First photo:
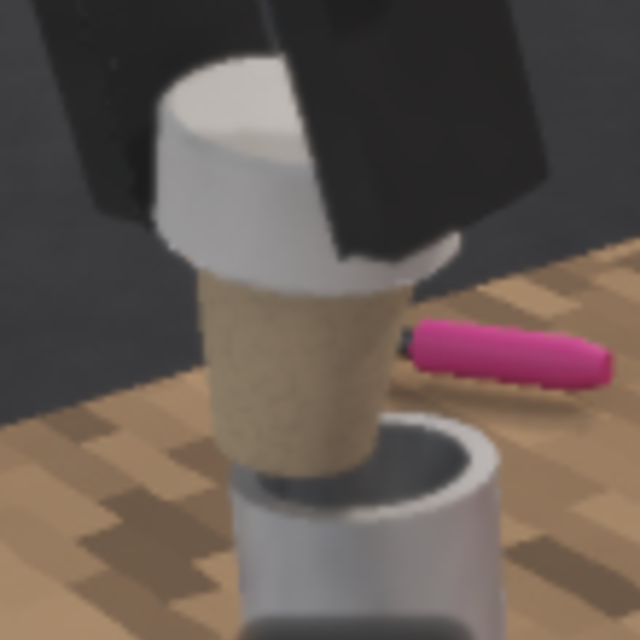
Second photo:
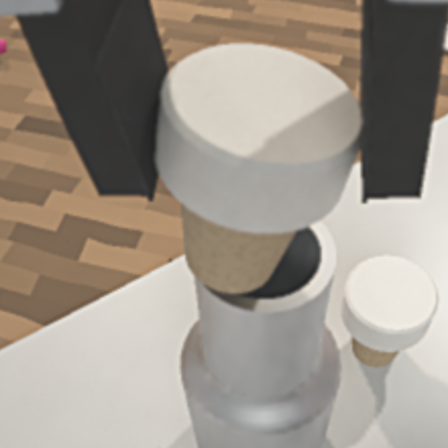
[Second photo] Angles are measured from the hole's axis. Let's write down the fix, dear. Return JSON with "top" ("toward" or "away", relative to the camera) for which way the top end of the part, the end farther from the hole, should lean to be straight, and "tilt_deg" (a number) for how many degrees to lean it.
{"top": "toward", "tilt_deg": 2}
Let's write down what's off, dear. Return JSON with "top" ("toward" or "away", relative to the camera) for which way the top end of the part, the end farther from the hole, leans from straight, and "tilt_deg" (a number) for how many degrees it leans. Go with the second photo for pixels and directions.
{"top": "away", "tilt_deg": 2}
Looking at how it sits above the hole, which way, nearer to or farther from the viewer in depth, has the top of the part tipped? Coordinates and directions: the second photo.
Away from the viewer
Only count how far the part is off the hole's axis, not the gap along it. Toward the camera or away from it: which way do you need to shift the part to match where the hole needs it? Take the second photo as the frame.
Away
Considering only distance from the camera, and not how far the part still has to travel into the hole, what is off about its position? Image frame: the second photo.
It is too close to the camera
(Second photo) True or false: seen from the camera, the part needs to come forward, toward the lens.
False
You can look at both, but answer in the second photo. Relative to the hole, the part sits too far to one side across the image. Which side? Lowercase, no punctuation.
left
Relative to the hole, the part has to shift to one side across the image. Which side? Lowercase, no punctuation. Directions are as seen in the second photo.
right
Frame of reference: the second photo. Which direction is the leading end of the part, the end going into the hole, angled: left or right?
left
